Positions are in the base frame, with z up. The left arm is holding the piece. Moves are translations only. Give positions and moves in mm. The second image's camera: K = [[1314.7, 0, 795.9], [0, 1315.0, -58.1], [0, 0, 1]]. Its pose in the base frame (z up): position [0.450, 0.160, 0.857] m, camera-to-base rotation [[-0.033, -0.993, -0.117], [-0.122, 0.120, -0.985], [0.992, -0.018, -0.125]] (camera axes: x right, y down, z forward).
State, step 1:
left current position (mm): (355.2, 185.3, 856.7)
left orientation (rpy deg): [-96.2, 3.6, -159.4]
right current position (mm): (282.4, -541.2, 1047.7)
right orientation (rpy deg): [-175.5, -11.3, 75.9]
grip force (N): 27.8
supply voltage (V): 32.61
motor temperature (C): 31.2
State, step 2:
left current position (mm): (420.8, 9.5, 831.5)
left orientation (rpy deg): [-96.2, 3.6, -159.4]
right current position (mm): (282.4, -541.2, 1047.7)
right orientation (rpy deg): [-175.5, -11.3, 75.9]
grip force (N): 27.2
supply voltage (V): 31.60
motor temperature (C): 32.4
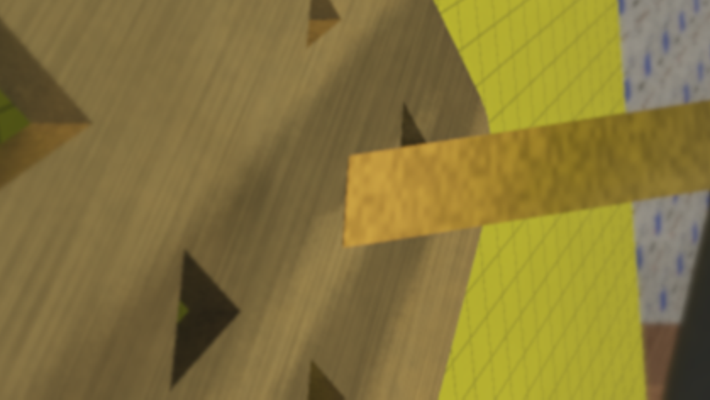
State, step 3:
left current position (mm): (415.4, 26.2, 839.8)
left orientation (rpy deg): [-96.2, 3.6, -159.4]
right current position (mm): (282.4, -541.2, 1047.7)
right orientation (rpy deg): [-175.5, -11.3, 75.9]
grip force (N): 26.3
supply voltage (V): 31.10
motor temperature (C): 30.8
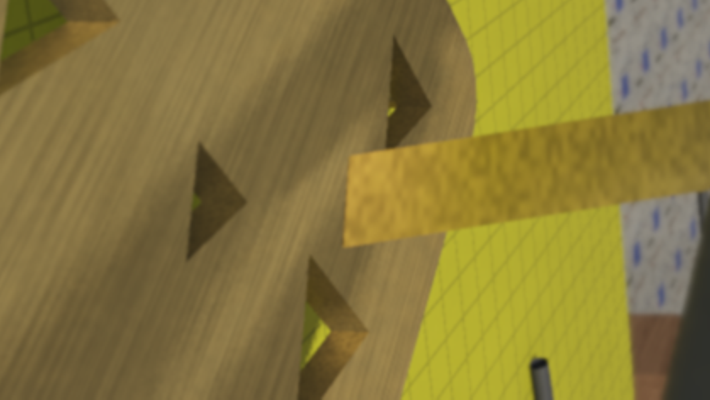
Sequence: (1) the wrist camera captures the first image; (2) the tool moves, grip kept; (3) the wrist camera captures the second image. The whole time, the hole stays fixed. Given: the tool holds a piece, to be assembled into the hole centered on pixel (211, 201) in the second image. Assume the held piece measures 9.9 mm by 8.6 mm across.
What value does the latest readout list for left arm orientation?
[-96.2, 3.6, -159.4]
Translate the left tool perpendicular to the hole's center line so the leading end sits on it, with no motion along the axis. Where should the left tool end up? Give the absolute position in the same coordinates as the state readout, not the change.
(416.5, 26.4, 839.8)
